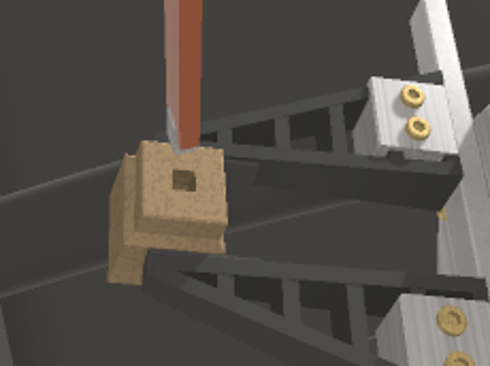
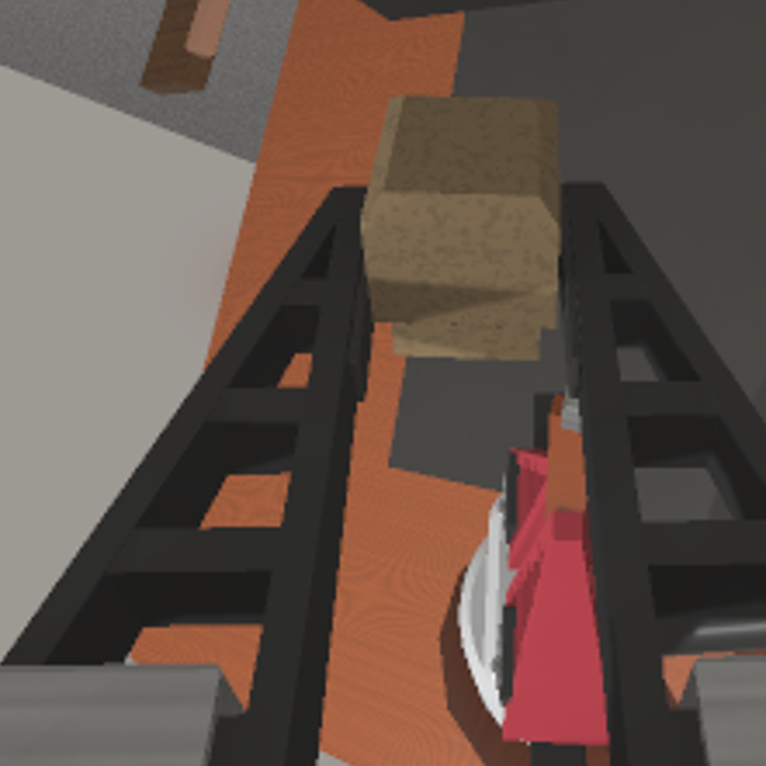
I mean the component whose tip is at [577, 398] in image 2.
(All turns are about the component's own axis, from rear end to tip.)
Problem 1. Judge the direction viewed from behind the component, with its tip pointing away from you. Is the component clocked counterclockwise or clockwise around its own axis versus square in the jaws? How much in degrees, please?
14° counterclockwise
